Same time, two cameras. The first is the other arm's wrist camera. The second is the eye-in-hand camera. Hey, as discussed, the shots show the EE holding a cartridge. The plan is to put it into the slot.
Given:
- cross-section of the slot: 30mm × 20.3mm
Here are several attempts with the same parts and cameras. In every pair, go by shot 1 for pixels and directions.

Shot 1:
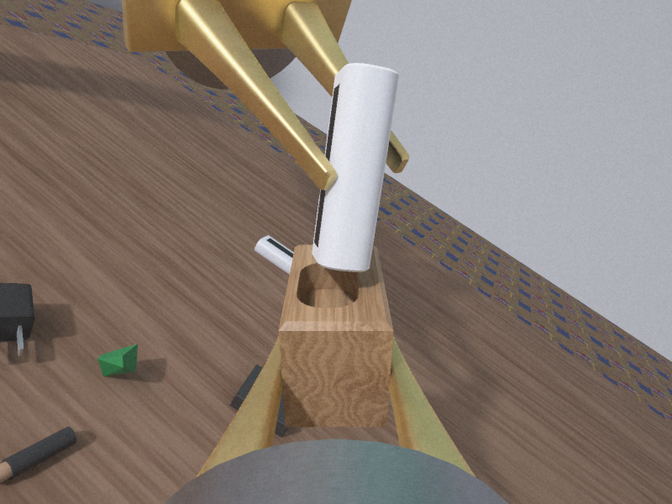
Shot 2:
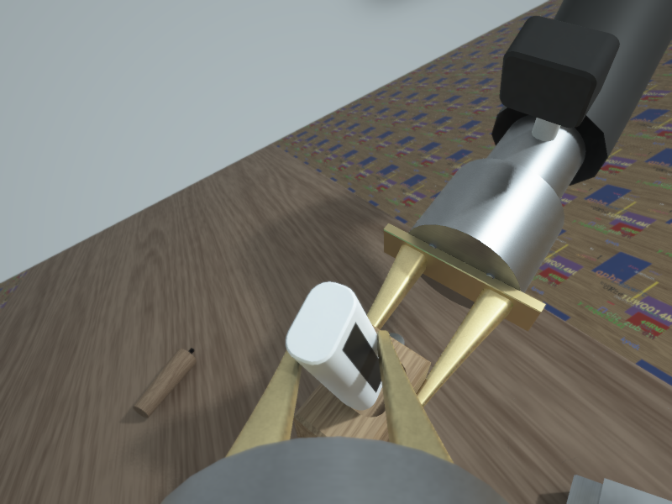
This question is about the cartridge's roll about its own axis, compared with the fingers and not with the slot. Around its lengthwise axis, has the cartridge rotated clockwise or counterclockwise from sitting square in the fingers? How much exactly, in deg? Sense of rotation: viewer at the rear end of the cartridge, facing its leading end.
25.8° clockwise

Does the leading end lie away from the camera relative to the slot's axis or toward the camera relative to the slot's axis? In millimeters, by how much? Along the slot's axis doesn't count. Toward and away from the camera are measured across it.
3.1 mm away

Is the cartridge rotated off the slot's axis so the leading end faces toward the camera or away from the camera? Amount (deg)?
15.7° toward

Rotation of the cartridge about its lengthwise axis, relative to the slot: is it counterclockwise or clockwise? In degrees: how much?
9.3° counterclockwise

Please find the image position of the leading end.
x=339, y=262

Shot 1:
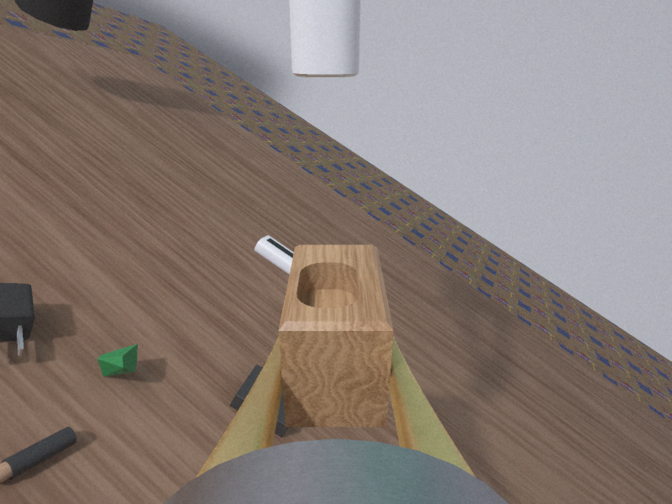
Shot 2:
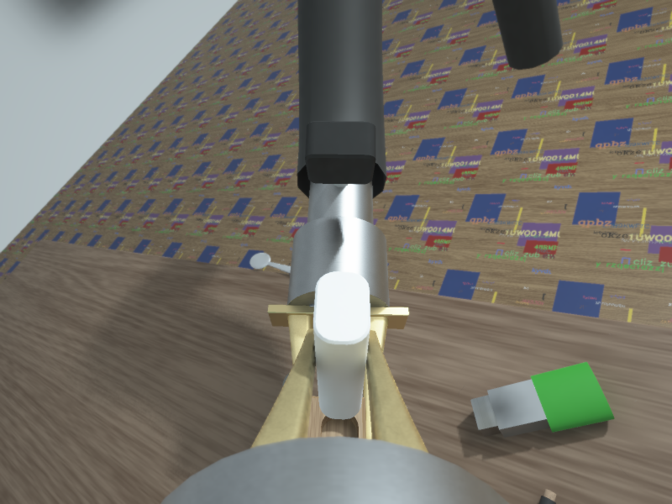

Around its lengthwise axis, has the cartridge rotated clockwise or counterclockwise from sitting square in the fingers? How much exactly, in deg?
0.0°

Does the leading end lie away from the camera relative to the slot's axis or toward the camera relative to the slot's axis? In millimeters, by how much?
0.0 mm

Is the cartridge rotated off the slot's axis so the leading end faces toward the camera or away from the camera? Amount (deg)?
0.0°

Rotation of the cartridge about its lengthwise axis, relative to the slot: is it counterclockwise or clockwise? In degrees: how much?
0.0°

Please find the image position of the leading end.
x=326, y=73

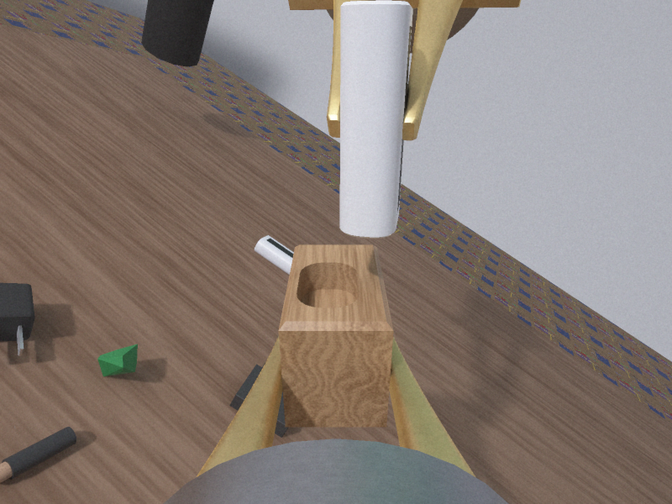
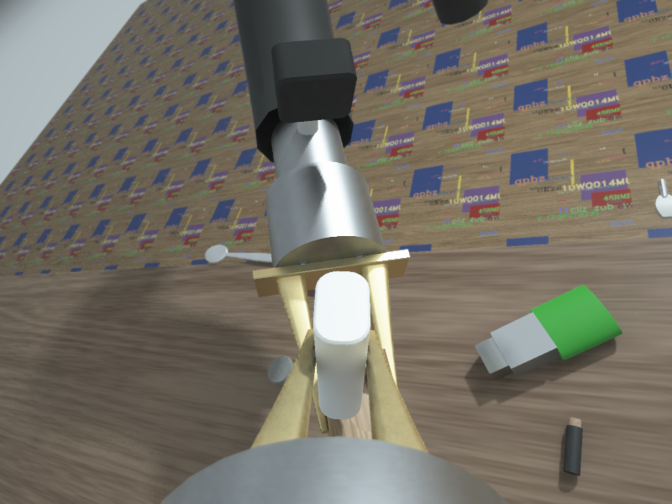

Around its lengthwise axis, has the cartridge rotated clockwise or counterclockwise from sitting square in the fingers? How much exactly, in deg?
0.0°

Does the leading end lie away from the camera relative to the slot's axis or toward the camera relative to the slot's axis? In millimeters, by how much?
2.6 mm away

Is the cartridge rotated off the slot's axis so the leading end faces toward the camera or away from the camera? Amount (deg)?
0.0°

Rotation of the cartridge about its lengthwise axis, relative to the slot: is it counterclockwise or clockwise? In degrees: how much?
11.5° clockwise

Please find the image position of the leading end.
x=370, y=221

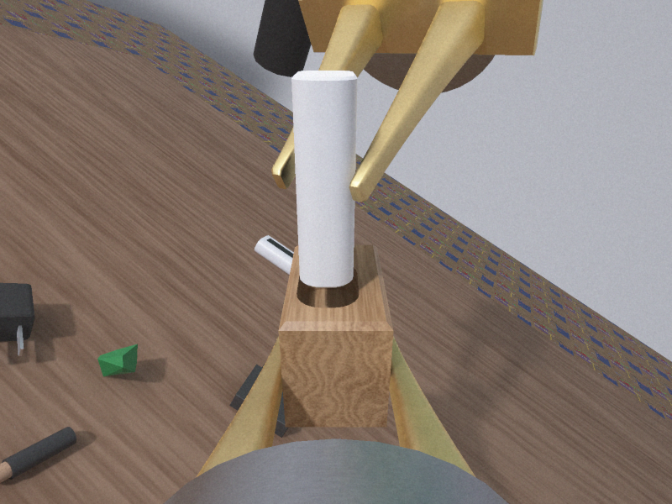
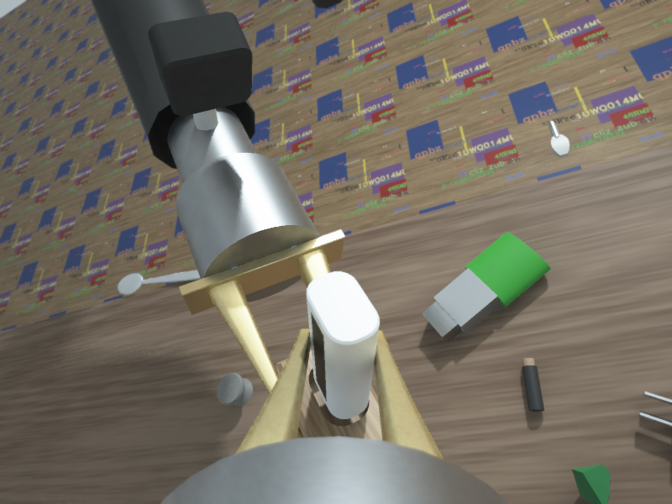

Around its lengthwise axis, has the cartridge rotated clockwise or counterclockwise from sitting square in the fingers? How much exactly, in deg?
27.4° counterclockwise

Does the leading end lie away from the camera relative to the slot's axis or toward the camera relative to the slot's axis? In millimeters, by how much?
1.2 mm away

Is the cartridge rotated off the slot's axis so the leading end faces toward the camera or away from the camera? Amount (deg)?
0.1° toward

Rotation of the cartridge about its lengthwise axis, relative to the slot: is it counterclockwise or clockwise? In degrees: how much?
0.0°

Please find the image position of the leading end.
x=326, y=268

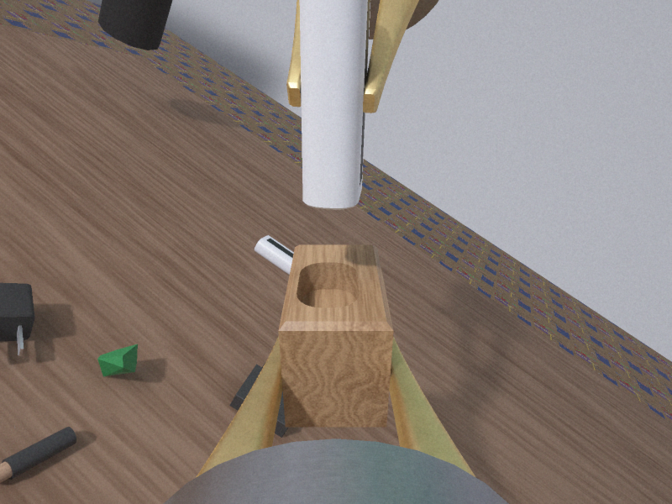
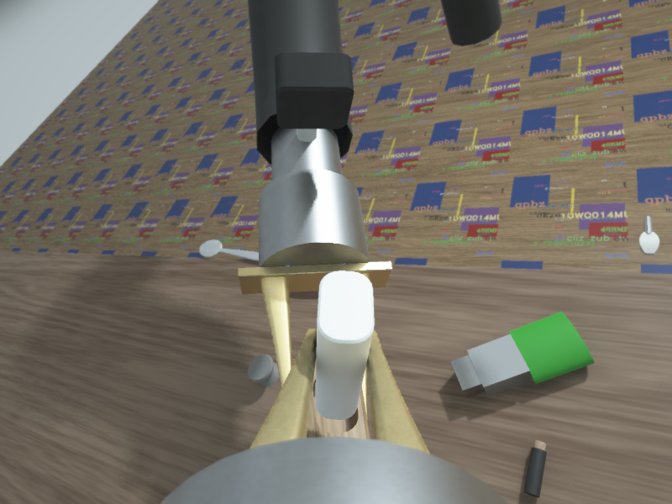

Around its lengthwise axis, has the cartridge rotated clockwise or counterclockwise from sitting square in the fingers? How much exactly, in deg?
0.0°

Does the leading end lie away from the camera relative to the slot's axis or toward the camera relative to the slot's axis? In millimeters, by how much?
6.4 mm away

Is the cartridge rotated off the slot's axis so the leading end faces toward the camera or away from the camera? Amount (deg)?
0.0°

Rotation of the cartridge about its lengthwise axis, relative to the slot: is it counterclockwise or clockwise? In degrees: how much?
7.6° clockwise

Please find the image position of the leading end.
x=333, y=195

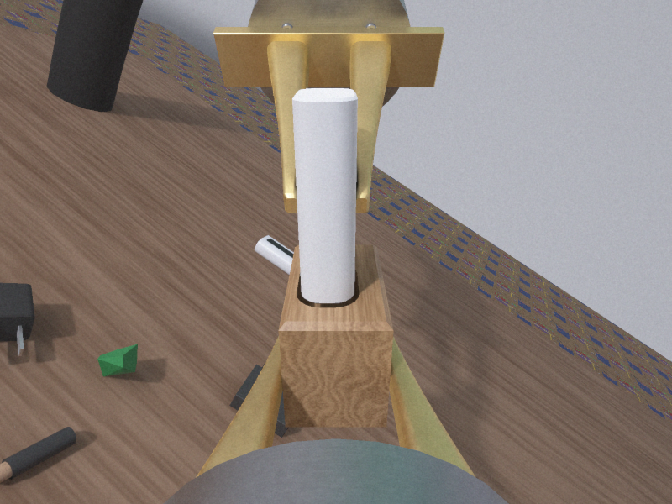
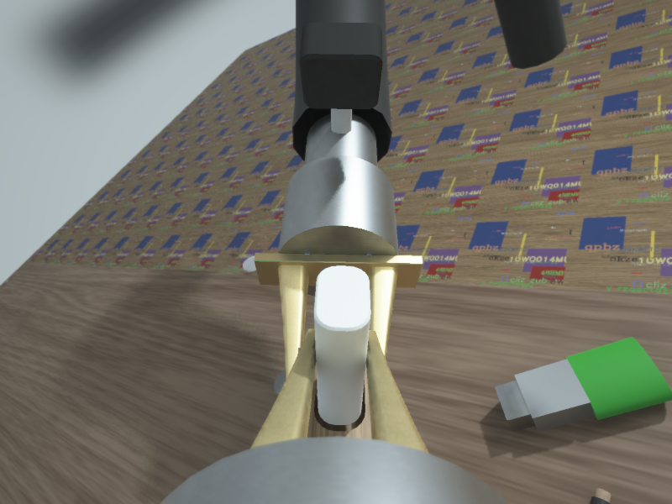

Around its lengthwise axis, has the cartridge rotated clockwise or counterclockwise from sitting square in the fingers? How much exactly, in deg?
0.0°

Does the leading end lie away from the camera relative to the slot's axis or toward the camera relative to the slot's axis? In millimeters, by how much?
0.5 mm toward

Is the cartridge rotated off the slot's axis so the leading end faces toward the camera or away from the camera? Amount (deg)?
0.1° toward

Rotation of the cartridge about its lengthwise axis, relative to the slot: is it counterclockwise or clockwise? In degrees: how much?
0.0°

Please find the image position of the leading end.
x=328, y=283
